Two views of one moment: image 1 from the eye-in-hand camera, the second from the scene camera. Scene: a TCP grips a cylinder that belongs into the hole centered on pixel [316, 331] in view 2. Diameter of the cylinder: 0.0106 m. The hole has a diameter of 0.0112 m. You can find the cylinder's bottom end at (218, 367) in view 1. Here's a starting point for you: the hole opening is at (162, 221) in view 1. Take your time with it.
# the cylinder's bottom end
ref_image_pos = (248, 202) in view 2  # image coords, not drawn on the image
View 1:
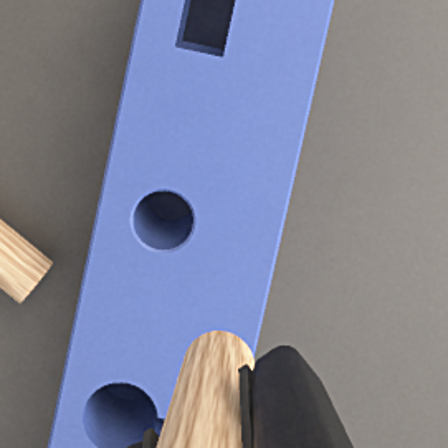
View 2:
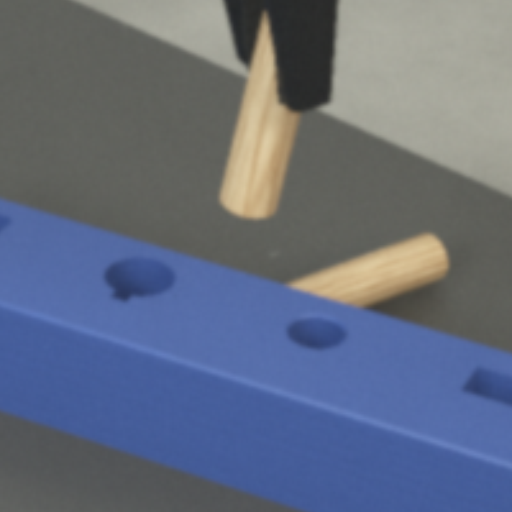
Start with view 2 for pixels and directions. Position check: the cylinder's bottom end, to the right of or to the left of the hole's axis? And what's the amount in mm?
14.5 mm left
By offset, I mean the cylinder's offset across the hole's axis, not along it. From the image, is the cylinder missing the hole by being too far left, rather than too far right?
Yes
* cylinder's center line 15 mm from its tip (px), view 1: (213, 400)
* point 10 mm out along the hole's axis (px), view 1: (158, 236)
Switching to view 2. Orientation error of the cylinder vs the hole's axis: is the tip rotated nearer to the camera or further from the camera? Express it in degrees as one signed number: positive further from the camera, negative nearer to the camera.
0
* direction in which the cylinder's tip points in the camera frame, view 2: [-0.23, 0.80, 0.55]
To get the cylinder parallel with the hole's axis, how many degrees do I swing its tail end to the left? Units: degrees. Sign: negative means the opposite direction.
9
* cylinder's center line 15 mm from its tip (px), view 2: (265, 132)
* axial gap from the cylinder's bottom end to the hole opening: 33.0 mm
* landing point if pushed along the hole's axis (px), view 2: (239, 350)
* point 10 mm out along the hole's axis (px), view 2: (320, 288)
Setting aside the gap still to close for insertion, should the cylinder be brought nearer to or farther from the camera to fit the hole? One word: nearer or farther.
farther
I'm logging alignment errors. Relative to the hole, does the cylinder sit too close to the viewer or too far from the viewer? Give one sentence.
It sits too close to the viewer.
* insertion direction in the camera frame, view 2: [-0.07, 0.83, 0.56]
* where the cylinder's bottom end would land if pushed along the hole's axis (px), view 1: (221, 288)
